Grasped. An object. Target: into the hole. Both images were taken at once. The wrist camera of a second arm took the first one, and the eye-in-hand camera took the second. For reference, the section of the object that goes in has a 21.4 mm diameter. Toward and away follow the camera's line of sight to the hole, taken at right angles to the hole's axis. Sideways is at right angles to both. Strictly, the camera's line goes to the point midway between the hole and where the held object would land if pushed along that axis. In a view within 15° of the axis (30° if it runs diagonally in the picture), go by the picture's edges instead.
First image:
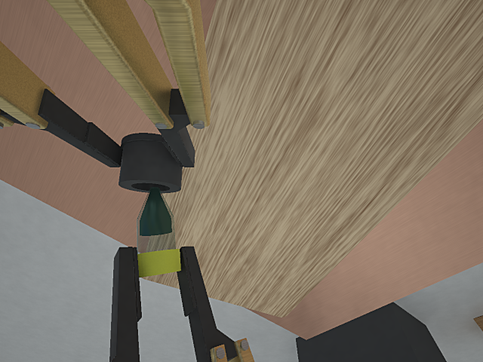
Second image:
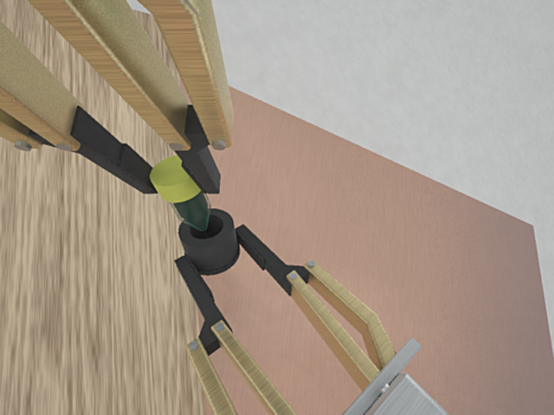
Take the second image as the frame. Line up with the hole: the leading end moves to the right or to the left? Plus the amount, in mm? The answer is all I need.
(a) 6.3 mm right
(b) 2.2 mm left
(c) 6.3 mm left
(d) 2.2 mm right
d
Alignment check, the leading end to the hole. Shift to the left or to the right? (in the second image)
right
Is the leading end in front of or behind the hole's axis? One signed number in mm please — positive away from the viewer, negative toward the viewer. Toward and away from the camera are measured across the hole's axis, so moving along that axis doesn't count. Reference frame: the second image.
-1.3
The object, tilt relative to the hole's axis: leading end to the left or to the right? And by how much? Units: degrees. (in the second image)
7° right
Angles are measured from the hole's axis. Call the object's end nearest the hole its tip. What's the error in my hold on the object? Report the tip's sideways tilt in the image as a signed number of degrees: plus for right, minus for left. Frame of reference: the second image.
7°
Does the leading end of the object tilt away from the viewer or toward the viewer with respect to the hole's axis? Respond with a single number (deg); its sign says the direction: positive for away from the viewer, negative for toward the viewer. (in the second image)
+5
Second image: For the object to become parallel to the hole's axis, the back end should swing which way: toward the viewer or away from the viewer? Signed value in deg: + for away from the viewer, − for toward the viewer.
+5
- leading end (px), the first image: (154, 188)
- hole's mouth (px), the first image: (151, 187)
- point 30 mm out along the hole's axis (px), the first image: (146, 235)
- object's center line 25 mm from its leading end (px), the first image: (156, 227)
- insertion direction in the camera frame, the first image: [0.00, -0.97, 0.25]
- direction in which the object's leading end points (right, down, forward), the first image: [-0.14, -0.95, 0.29]
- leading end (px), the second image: (203, 228)
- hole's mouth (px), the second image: (206, 226)
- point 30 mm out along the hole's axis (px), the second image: (197, 191)
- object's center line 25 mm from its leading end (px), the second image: (190, 202)
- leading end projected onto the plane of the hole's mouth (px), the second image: (203, 228)
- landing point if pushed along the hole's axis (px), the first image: (154, 187)
